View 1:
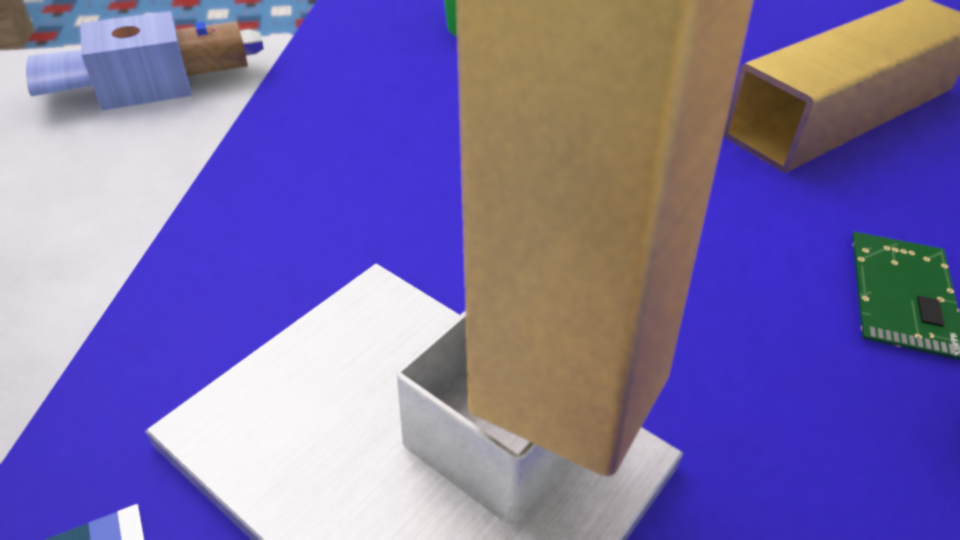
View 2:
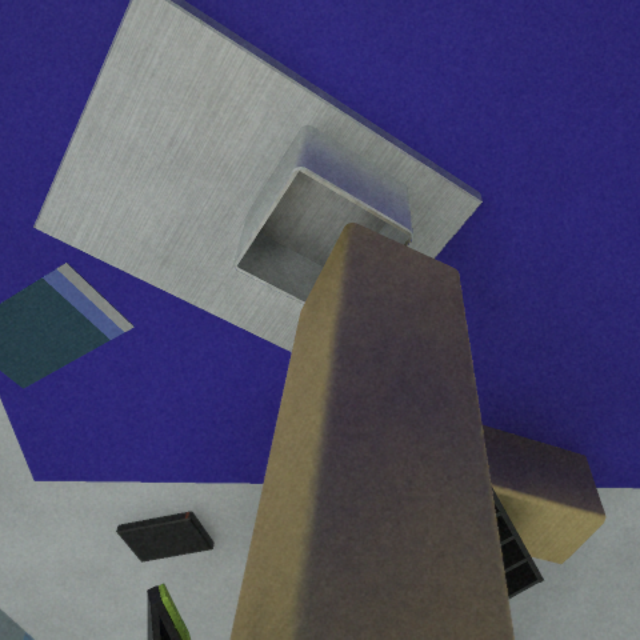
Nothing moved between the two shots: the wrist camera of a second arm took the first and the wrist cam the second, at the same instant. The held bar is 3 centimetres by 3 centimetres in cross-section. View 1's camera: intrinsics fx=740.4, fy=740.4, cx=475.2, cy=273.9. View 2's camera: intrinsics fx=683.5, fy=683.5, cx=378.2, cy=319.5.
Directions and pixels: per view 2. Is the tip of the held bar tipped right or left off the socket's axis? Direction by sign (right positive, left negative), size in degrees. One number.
2

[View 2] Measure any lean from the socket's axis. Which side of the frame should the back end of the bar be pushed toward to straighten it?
Right

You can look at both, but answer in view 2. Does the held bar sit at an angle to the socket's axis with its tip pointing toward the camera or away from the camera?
Away

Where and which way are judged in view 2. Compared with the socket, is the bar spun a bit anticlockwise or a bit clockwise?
anticlockwise

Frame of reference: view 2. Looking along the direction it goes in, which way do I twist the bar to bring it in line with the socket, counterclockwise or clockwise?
Twist it 8° clockwise.

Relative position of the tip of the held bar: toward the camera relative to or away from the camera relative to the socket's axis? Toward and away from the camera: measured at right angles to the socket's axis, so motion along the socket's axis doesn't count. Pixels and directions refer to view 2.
Away

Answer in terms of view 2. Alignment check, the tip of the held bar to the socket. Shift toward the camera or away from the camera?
Toward

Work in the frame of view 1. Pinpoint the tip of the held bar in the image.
(571, 389)

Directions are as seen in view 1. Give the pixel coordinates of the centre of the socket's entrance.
(503, 365)

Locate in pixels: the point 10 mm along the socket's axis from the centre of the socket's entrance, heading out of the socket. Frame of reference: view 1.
(505, 333)

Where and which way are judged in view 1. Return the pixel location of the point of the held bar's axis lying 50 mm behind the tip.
(594, 165)

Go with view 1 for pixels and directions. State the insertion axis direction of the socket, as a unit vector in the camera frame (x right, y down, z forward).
[-0.02, 0.73, 0.69]

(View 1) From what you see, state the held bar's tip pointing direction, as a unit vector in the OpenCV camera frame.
[0.01, 0.77, 0.64]

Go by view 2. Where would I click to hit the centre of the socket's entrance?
(322, 251)

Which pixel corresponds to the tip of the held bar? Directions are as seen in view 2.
(378, 295)

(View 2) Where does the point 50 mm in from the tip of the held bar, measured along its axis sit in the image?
(371, 439)

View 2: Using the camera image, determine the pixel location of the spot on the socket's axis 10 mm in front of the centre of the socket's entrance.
(320, 274)

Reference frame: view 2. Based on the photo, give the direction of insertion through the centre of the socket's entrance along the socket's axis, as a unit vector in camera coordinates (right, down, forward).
[-0.02, -0.61, 0.79]

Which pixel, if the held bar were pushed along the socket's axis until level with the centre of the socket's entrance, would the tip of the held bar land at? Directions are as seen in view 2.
(377, 282)

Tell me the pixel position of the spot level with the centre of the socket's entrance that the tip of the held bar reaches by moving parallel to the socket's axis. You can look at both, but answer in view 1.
(568, 406)

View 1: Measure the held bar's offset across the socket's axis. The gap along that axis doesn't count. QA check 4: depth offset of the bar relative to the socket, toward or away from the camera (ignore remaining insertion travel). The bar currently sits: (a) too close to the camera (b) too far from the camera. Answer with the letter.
a

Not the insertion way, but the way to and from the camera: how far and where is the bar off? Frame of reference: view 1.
8 mm too close to the camera

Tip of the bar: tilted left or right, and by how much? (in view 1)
Right by 2°
